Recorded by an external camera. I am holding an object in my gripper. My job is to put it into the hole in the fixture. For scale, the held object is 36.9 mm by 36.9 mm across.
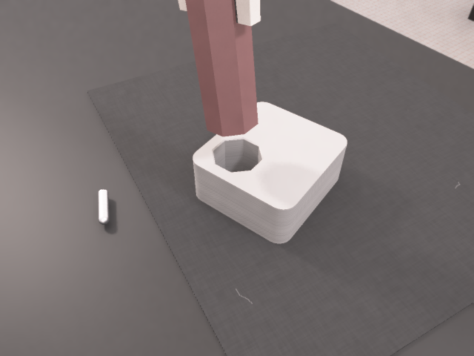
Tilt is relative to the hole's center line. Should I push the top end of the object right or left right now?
Right

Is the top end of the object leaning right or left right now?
Left

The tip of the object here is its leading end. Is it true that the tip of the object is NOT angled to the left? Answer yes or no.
yes

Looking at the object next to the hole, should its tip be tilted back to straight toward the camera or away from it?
Its tip should be tilted back away from the camera.

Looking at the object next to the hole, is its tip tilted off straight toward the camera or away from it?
Its tip is tilted off toward the camera.

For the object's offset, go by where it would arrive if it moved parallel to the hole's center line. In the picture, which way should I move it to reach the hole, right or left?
right

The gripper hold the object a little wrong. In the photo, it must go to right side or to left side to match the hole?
Right side

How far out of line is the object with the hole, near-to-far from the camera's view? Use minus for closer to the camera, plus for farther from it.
-2.6 mm

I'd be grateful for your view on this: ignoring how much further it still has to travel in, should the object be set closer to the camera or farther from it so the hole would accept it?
farther

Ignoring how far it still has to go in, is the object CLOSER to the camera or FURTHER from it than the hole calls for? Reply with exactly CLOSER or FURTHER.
CLOSER
